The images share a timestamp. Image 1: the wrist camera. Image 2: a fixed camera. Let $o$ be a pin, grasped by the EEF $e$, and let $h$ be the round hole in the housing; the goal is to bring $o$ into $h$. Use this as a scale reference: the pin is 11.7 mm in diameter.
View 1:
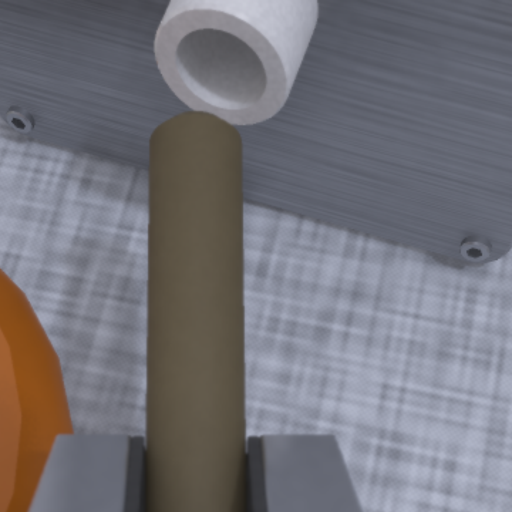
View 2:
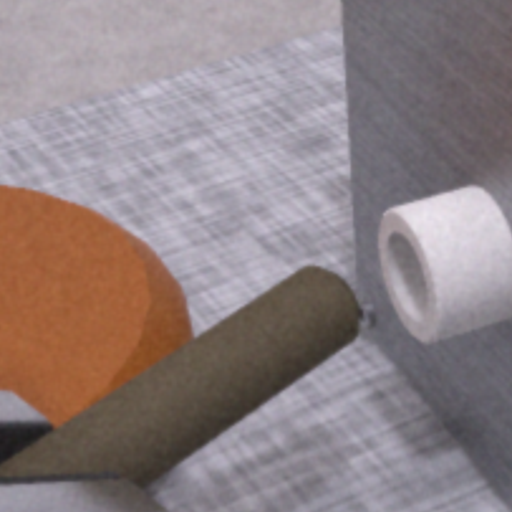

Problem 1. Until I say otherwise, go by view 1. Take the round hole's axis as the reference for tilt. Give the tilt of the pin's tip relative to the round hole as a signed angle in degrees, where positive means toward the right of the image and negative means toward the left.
-20°

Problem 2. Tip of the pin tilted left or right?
Left

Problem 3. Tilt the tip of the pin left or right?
Right
